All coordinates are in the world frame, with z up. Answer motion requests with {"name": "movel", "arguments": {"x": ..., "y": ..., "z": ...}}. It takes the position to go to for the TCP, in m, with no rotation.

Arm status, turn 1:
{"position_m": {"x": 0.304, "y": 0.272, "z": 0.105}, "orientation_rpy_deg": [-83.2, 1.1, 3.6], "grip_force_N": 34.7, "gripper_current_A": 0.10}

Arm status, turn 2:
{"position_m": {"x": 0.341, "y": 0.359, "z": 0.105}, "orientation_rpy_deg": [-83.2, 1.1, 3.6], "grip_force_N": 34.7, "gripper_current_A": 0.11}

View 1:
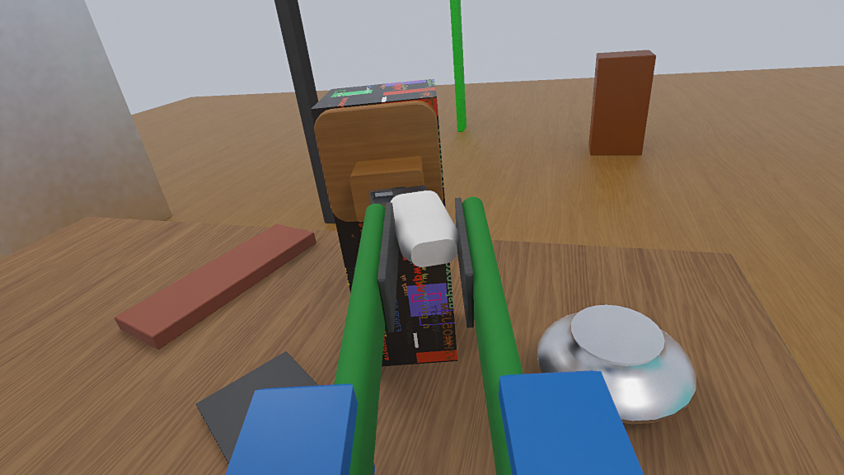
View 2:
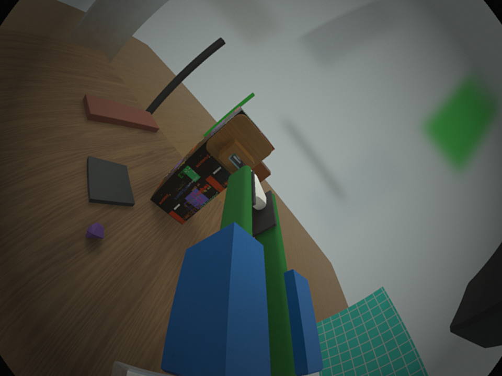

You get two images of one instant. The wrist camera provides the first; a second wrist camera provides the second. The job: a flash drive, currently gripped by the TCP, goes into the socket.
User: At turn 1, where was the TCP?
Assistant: {"x": 0.304, "y": 0.272, "z": 0.105}

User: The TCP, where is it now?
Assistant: {"x": 0.341, "y": 0.359, "z": 0.105}
